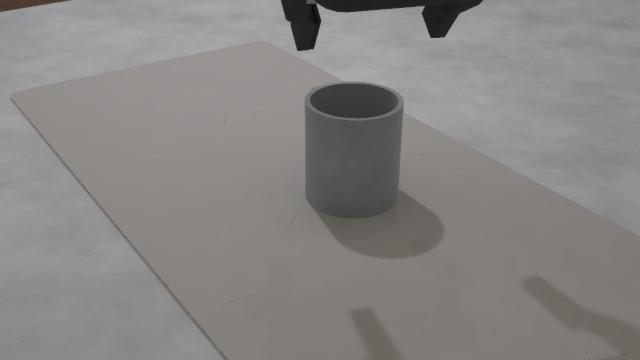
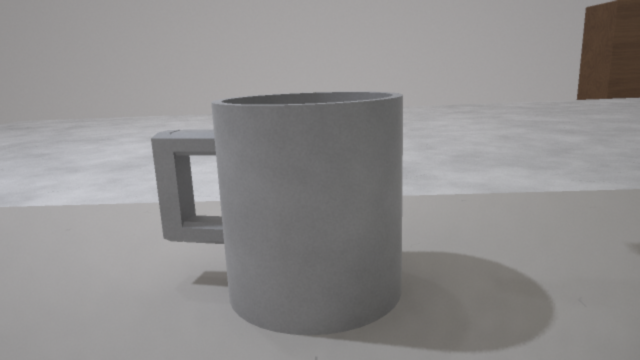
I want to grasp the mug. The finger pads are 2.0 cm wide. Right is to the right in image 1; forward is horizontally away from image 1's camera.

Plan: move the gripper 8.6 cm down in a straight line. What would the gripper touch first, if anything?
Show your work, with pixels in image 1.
Path of the gripper's tip: [369, 31] to [364, 154]
Height above the table: 13.3 cm to 4.7 cm
Nothing is in the way.
Answer: Nothing
